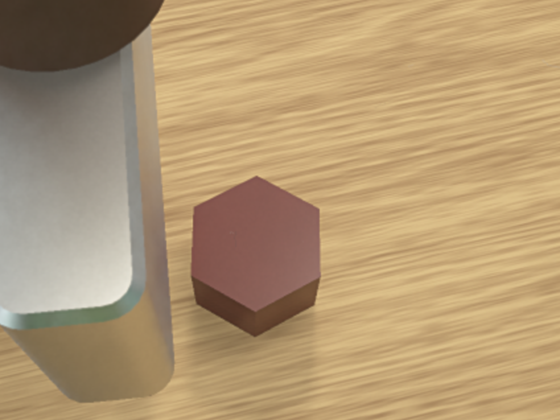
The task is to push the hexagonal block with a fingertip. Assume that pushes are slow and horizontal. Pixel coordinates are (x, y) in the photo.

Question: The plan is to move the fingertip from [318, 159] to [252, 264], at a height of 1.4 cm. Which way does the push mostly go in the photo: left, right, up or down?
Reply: down

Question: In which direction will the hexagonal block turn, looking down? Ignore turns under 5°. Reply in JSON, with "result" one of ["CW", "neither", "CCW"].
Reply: {"result": "neither"}
